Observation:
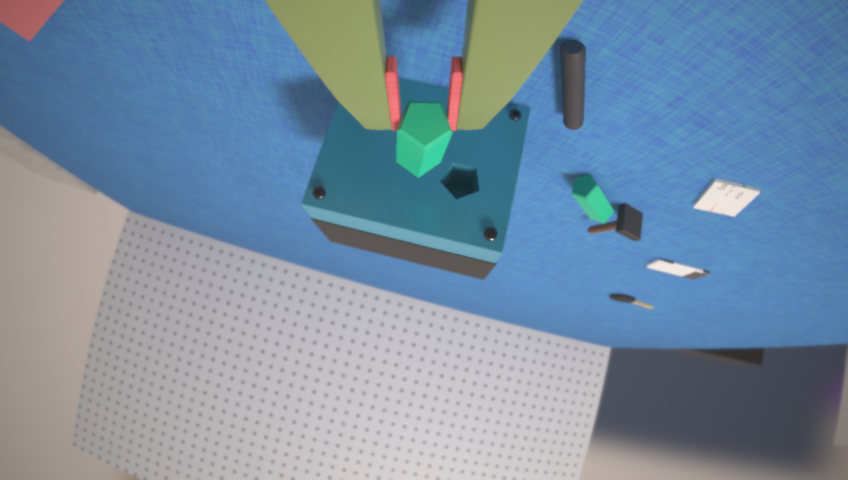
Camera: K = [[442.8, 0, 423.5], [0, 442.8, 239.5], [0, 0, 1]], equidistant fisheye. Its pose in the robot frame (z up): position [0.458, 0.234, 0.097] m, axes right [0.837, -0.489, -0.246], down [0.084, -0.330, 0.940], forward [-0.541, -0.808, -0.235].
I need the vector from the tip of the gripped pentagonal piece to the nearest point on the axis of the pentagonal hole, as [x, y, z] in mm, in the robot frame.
[12.7, -7.3, -2.2]
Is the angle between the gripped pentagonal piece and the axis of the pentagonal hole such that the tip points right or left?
left
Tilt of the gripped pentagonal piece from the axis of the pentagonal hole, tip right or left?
left
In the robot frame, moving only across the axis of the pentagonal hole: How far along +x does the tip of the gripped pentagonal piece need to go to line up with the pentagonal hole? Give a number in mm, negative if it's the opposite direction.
+12.7
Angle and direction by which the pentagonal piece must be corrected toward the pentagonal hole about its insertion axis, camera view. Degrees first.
14° clockwise
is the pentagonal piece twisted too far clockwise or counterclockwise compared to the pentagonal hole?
counterclockwise
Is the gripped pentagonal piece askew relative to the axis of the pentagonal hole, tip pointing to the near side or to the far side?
far side
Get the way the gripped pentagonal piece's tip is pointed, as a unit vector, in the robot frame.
[-0.59, -0.80, -0.15]
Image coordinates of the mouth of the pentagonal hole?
[461, 180]
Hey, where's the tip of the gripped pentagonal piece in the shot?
[418, 156]
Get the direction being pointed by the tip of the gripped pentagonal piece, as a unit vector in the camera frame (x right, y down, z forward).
[-0.06, 0.08, 0.99]
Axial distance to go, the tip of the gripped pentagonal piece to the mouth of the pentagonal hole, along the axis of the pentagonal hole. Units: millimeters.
17.0 mm
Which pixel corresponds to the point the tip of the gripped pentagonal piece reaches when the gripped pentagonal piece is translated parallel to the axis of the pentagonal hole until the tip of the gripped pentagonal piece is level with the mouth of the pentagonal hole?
[419, 176]
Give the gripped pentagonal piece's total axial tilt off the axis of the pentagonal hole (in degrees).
11
